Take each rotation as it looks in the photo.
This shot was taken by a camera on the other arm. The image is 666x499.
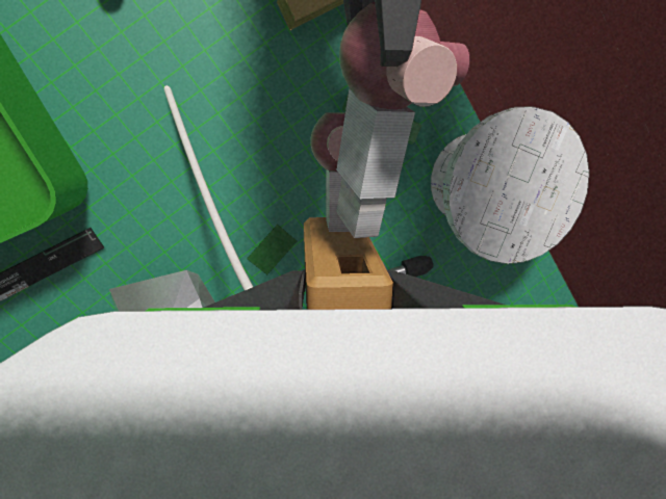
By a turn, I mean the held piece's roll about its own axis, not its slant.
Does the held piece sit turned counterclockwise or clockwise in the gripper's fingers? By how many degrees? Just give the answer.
Counterclockwise, 20 deg
